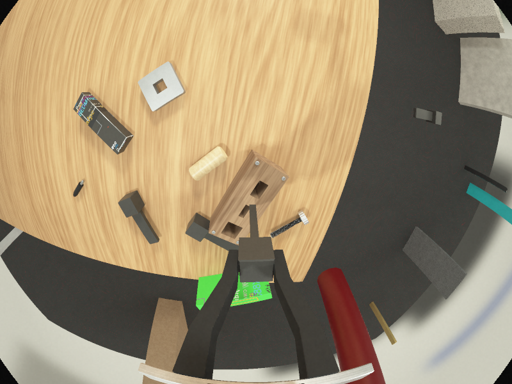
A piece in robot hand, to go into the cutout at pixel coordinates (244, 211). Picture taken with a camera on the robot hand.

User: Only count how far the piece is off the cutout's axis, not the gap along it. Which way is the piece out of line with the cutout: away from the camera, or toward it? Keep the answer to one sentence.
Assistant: It is out of line toward the camera.

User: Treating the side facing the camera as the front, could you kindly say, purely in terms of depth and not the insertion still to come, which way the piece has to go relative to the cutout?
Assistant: Toward the back

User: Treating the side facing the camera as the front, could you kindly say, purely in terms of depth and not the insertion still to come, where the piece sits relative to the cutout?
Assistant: In front of it

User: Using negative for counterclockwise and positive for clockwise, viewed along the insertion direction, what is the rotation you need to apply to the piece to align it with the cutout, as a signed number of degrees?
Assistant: +32°

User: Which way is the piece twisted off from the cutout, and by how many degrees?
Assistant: Counterclockwise, 32°

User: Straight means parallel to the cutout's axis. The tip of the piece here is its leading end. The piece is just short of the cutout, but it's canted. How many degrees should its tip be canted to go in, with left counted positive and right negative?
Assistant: +5°

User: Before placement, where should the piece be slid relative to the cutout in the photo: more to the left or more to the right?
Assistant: It should be slid more to the left.
